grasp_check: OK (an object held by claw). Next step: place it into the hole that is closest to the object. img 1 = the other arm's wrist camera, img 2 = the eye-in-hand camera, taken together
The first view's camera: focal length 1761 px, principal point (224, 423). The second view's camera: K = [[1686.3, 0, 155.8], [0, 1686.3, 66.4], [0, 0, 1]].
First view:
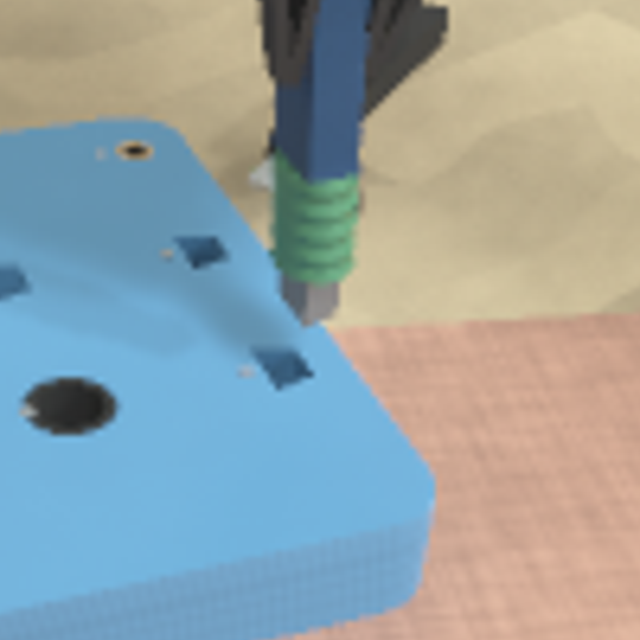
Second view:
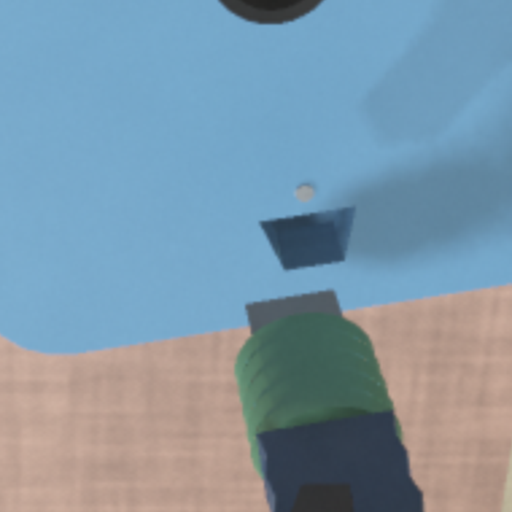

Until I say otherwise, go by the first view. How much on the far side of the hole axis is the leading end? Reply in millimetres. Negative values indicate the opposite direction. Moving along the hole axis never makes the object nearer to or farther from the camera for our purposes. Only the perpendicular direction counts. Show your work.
The first view: leading end at (310, 308), hole at (284, 366)
The second view: leading end at (292, 319), hole at (311, 240)
Let g be the gap along the axis, d the offset away from the first view's camera, and s the offset to the right in the first view
s ≈ 2.9 mm
In the first view it looks 8.6 mm out along the axis: 0.81 g + 0.58 d = 8.6
In the second view it looks -3.9 mm across the axis (right is positive): 0.84 d - 0.54 s = -3.9
Solving: g = 12.6 mm, d = -2.8 mm
Final answer: -2.8
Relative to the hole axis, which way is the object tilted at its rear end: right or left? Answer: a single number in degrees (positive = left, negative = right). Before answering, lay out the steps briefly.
Leading end at (310, 308)
30 mm back along its center line: (317, 120)
If it were straight, that would be at (330, 121)
The difference has a component of 12.8 px left
At about 7.52 px/mm, that's 12.8 / 7.52 = 1.7 mm
Its rear end leans asin(1.7 / 30) = 3° that way, so its leading end points right
Final answer: 3
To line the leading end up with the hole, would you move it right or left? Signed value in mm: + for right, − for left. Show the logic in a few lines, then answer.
Leading end at (310, 308), hole at (284, 366)
Gap along the axis ≈ 12.6 mm
Pushed straight in, it lands at (302, 379)
Its miss has a component of 19.4 px right
Scale that way ≈ 6.74 px/mm
Offset = 19.4 / 6.74 = 2.9 mm
Final answer: -2.9
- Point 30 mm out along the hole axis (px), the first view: (301, 191)
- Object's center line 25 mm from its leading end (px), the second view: (330, 459)
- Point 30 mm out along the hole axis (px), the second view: (353, 403)
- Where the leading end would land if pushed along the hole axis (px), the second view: (278, 255)
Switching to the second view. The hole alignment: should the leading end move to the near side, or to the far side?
Near side
